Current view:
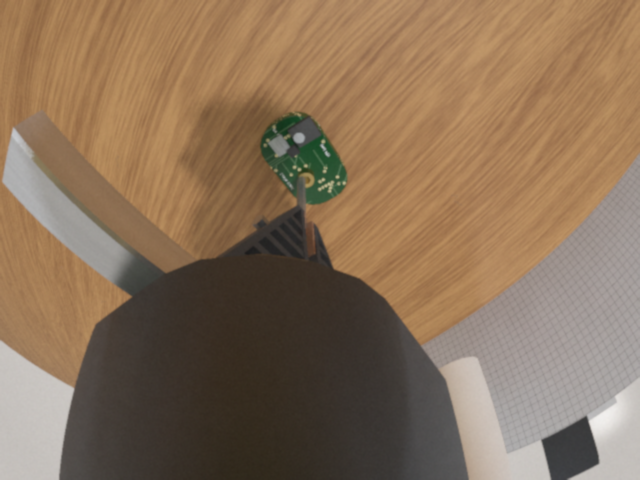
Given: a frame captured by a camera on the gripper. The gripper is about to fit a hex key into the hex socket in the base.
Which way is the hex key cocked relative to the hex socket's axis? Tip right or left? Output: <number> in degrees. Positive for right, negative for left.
-1

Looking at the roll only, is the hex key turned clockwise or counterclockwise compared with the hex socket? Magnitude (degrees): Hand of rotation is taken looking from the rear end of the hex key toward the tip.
Hard to tell from this view: somewhere between 11 deg clockwise and 22 deg counterclockwise. A closer look or another angle would help.

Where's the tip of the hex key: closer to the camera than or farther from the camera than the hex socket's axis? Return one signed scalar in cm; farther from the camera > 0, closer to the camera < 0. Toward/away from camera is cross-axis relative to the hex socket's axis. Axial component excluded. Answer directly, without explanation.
-0.1

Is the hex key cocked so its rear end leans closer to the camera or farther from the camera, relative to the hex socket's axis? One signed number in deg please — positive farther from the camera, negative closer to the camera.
-1
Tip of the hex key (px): [301, 179]
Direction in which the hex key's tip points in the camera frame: [-0.06, -0.63, 0.77]

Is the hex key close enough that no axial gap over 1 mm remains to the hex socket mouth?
Yes
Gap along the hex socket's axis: 0.0 cm
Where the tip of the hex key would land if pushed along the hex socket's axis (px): [301, 179]
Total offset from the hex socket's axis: 0.2 cm
